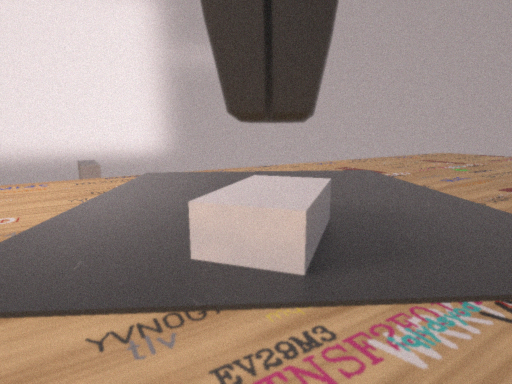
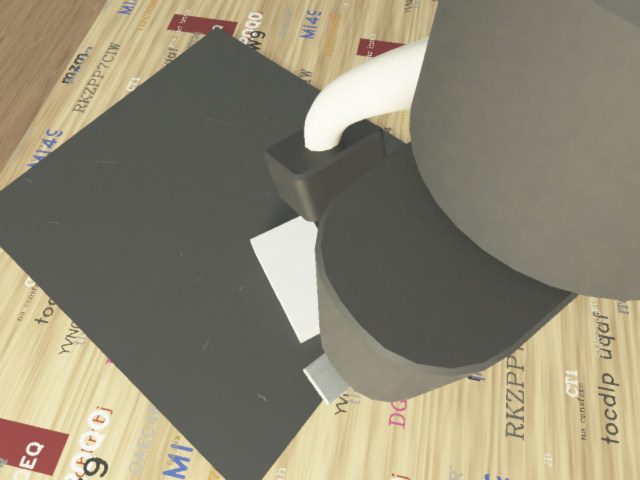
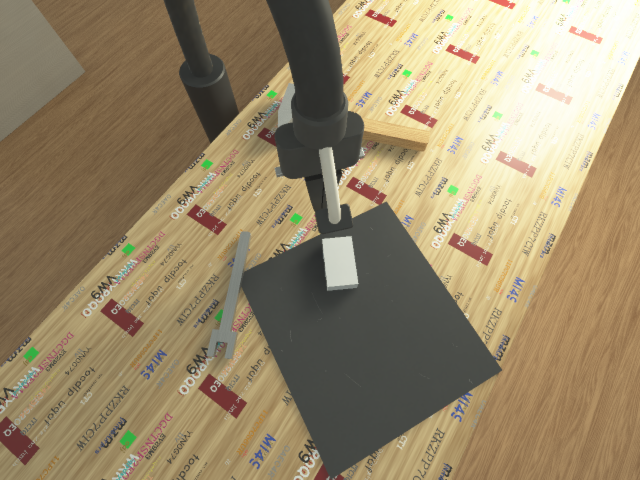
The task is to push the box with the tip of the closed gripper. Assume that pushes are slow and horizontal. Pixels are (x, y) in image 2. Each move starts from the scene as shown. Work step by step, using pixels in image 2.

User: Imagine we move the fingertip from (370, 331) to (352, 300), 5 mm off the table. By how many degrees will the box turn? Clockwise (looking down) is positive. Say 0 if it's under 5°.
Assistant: Center of mass: (304, 276)
Looking along the push, its line passes 22 mm right of the center of mass.
Pushing on the right turns it counterclockwise.
Answer: -10

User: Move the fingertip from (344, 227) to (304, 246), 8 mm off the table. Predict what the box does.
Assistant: Center of mass: (304, 276)
Looking along the push, its line passes 22 mm right of the center of mass.
Pushing on the right turns it counterclockwise.
Answer: It slides, and turns counterclockwise by about 25° (seen from above).
